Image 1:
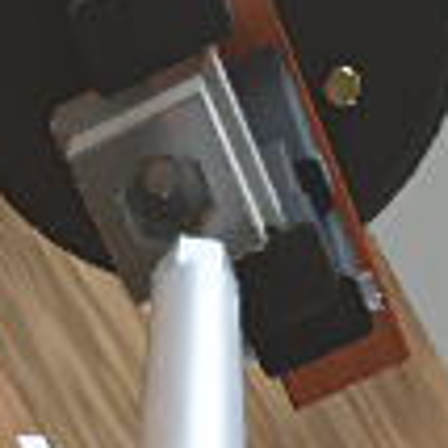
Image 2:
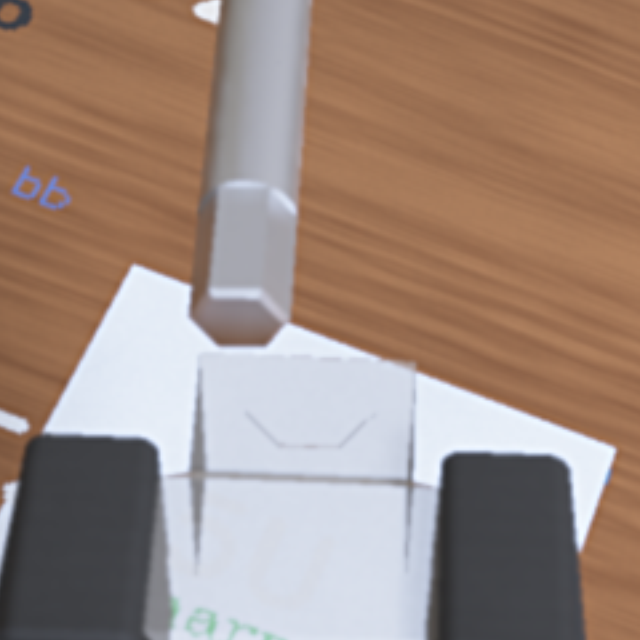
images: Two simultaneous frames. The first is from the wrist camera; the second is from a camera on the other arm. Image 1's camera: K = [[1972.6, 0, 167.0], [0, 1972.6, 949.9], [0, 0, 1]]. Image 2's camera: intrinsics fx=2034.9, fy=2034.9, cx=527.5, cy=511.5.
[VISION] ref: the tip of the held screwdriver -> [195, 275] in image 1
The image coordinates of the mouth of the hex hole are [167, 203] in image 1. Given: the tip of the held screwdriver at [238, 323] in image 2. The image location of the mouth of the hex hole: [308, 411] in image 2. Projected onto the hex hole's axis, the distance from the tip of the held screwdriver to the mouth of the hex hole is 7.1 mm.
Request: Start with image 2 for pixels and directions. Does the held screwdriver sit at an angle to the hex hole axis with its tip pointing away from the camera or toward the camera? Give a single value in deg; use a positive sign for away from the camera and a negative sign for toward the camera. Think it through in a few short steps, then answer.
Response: Tip at [238, 323]
20 mm back along its center line: [256, 117]
If it were straight, that would be at [255, 115]
The difference has a component of 2.4 px away from the camera
At about 9.63 px/mm, that's 2.4 / 9.63 = 0.2 mm
Its tail end leans asin(0.2 / 20) = 1° that way, so its tip points toward the camera
So: -1

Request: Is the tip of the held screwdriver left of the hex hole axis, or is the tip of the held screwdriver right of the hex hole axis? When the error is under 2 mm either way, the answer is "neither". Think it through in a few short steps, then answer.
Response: Tip at [238, 323], hex hole at [308, 411]
Gap along the axis ≈ 7.1 mm
Pushed straight in, it lands at [231, 405]
Its miss has a component of 76.9 px left
Scale that way ≈ 15.01 px/mm
Offset = 76.9 / 15.01 = 5.1 mm
So: Left

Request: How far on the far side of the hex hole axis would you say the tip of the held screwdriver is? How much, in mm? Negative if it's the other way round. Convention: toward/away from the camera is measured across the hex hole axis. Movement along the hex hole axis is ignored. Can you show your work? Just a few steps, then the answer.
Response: Tip at [238, 323], hex hole at [308, 411]
Gap along the axis ≈ 7.1 mm
Pushed straight in, it lands at [231, 405]
Its miss has a component of 0.4 px toward the camera
Scale that way ≈ 8.95 px/mm
Offset = 0.4 / 8.95 = 0.0 mm
So: 0.0
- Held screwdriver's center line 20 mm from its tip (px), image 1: [193, 338]
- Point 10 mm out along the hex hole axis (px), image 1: [166, 227]
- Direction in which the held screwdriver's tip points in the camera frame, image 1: [0.02, -0.53, 0.85]
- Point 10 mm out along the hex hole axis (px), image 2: [314, 297]
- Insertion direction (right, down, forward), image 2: [0.02, 0.83, -0.56]
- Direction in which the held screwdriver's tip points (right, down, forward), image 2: [0.02, 0.82, -0.57]
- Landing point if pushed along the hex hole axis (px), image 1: [195, 256]

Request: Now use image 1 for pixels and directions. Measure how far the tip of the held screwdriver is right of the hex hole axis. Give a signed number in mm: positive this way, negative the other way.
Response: +2.5

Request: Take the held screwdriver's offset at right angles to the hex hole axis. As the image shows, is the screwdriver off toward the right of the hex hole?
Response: Yes
